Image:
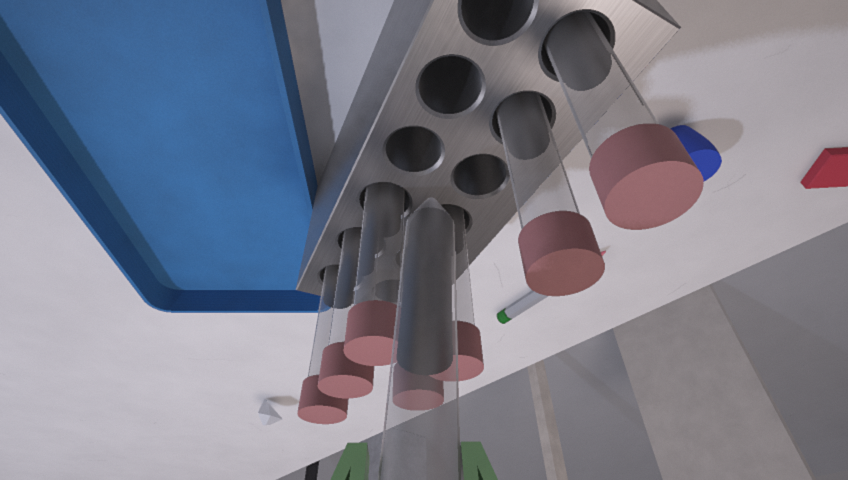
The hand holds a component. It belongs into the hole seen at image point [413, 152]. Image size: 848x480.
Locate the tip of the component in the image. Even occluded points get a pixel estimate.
(431, 202)
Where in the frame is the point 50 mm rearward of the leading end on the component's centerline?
(425, 333)
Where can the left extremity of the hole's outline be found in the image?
(385, 152)
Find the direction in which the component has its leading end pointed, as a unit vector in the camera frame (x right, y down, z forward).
[0.04, -0.63, 0.77]
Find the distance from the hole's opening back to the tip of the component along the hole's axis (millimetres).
15 mm
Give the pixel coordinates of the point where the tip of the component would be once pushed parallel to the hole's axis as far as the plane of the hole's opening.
(430, 170)
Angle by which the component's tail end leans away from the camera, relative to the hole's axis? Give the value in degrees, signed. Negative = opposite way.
-9
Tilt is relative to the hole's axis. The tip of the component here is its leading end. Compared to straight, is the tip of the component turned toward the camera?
No
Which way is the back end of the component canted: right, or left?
It's canted left.
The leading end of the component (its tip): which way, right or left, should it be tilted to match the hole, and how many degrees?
Left, 3°
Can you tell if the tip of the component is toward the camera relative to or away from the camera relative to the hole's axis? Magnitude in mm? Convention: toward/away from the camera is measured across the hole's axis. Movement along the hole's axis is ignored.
away, 7 mm
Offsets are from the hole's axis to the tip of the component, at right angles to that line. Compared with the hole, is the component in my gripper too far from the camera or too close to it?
It's too far from the camera.
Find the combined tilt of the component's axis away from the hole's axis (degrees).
9°
